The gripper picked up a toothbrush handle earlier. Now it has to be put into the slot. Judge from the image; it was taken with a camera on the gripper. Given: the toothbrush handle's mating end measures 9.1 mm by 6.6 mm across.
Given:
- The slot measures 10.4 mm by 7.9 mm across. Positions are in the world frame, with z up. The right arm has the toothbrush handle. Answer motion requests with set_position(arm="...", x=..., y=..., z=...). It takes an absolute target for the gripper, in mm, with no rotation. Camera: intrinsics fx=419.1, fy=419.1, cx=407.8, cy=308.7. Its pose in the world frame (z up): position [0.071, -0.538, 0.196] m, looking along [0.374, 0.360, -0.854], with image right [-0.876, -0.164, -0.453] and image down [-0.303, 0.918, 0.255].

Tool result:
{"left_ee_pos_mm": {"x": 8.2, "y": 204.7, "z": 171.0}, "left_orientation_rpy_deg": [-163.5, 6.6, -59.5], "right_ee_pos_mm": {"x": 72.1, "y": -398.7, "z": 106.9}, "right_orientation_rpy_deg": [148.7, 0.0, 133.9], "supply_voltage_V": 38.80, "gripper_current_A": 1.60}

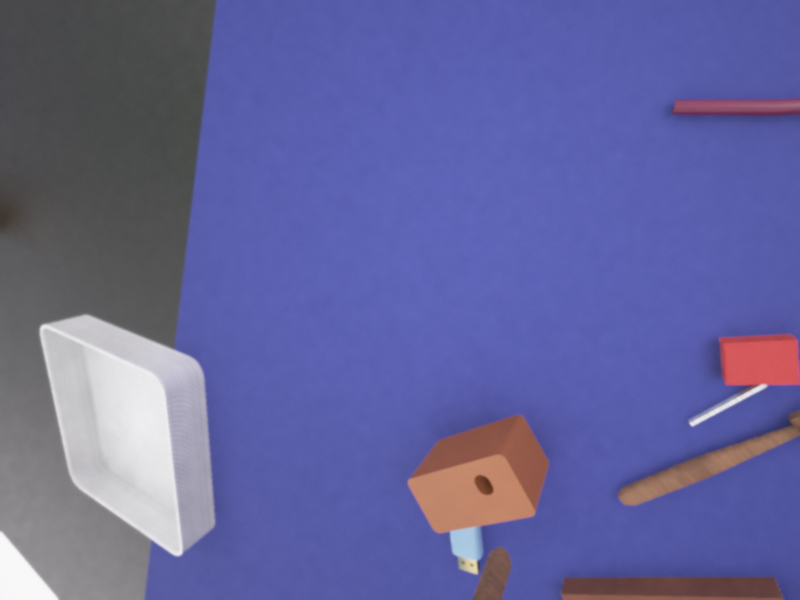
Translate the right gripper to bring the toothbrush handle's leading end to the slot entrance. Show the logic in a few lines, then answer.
Now at {"x": 72.1, "y": -398.7, "z": 106.9}
Move by {"x": 17.1, "y": -0.7, "z": -28.7}
x: 72.1 + 17.1 = 89.2
y: -398.7 - 0.7 = -399.4
z: 106.9 - 28.7 = 78.2
Answer: set_position(arm="right", x=89.2, y=-399.4, z=78.2)

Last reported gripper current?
1.60 A
